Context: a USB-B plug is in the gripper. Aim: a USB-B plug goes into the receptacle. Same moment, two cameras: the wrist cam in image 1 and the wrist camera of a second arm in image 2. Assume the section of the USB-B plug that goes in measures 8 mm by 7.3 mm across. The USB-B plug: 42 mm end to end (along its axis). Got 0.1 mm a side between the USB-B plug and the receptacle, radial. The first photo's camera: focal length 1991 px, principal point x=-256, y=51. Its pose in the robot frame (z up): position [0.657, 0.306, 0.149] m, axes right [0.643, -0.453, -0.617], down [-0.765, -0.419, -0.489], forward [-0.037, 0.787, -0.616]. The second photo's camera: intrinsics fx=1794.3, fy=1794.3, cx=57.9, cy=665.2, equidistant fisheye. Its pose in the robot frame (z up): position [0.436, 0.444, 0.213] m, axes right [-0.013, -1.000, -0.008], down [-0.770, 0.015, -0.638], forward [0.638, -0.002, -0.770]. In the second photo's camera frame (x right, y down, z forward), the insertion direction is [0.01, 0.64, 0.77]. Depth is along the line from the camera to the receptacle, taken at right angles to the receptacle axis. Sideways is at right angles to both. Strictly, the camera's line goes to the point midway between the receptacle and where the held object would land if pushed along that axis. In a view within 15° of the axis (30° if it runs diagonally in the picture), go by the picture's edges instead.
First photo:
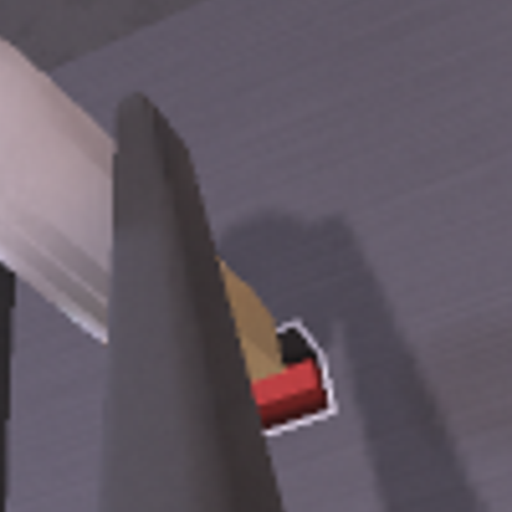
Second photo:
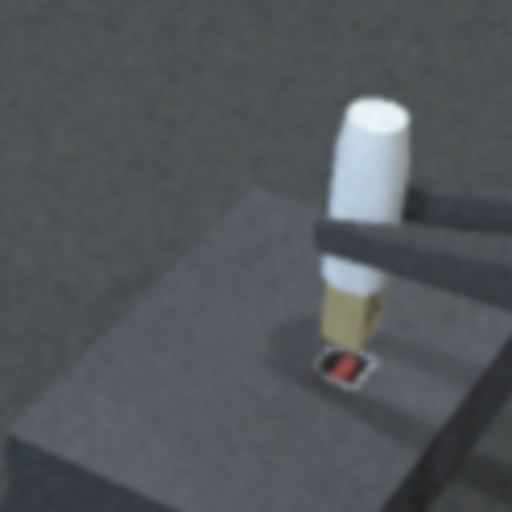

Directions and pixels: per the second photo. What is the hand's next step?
It's lined up and straight, so guide it straight in.
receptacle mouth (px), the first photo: x=270, y=382
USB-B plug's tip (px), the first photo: x=226, y=345
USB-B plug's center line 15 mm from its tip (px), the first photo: x=124, y=258
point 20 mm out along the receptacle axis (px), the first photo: x=138, y=269
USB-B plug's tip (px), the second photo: x=348, y=333
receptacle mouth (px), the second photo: x=343, y=365
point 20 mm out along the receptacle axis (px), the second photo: x=356, y=269
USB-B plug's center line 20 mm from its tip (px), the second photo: x=362, y=234
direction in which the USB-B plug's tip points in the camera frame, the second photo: [0.00, 0.64, 0.77]
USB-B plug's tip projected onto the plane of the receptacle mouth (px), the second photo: x=344, y=365
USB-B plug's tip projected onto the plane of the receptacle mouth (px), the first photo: x=269, y=383
